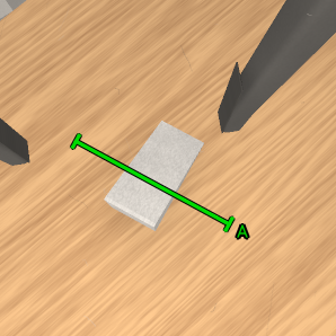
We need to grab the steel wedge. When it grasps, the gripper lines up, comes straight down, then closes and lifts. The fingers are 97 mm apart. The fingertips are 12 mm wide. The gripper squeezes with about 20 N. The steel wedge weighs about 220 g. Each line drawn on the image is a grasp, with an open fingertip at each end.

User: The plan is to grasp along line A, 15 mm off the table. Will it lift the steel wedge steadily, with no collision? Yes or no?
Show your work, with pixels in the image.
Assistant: Open fingertips: (75, 141) and (229, 224)
Way in: clear.
The fingers overlap it by 7 mm from their tips.
Width at the pads: 28 mm
Once gripped, the pads press on it head-on.
Weight: about 220 g
Center of mass: (151, 183), 0 mm horizontally from the middle of where it's gripped
The pads can hold that.
Answer: Yes
